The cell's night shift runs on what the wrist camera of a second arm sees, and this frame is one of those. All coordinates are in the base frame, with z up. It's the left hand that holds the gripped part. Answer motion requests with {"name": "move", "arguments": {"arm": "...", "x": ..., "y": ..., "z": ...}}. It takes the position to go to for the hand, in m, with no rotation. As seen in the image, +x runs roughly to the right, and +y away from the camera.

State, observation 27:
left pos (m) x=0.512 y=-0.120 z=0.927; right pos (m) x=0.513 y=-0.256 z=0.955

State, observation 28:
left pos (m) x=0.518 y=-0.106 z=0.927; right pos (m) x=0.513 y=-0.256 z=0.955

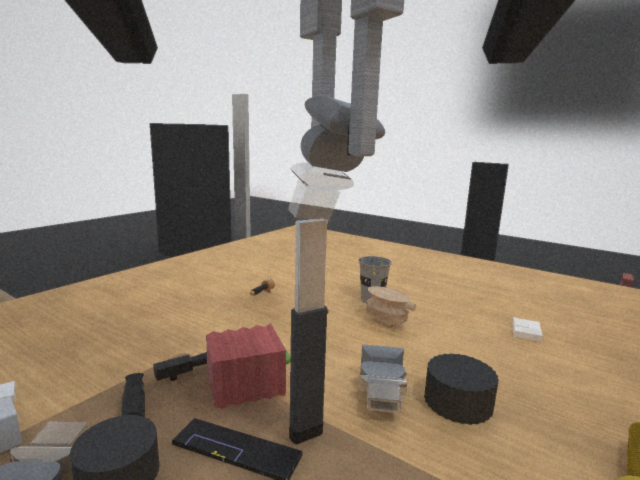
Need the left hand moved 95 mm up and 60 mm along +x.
{"name": "move", "arguments": {"arm": "left", "x": 0.578, "y": -0.106, "z": 1.022}}
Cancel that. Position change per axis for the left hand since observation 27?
x=0.006 y=0.014 z=0.000
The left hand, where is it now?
x=0.518 y=-0.106 z=0.927
